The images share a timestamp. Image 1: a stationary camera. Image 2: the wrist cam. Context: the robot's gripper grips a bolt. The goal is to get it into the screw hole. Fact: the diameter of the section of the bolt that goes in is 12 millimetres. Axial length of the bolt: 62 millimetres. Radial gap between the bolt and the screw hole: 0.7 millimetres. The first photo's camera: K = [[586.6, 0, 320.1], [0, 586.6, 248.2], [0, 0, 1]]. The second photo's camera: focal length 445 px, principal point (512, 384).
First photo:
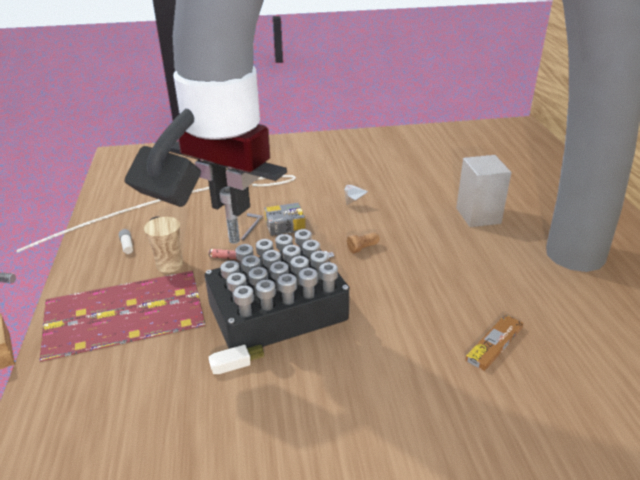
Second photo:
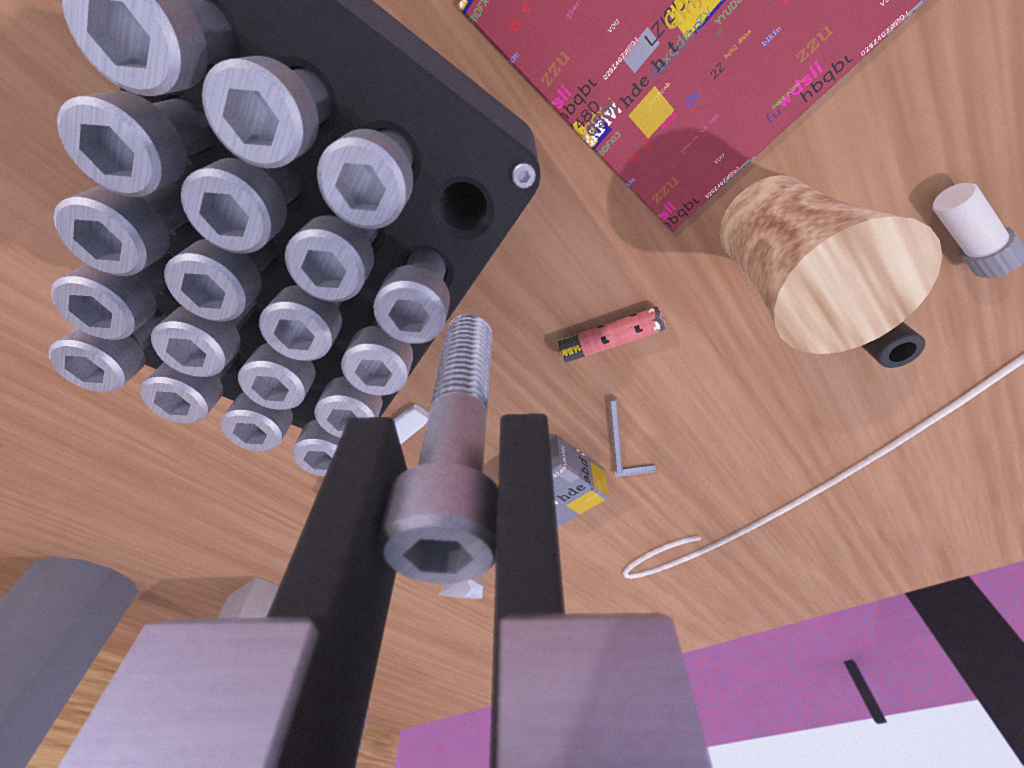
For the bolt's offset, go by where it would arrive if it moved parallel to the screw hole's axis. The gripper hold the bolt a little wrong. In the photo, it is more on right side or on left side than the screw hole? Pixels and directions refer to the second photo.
Right side
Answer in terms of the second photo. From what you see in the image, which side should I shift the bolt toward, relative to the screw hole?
The left
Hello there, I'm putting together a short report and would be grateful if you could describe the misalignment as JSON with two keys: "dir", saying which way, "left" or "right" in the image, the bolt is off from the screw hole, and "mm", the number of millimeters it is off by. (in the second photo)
{"dir": "right", "mm": 7.8}
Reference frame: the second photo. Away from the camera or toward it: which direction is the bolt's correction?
Toward the camera.
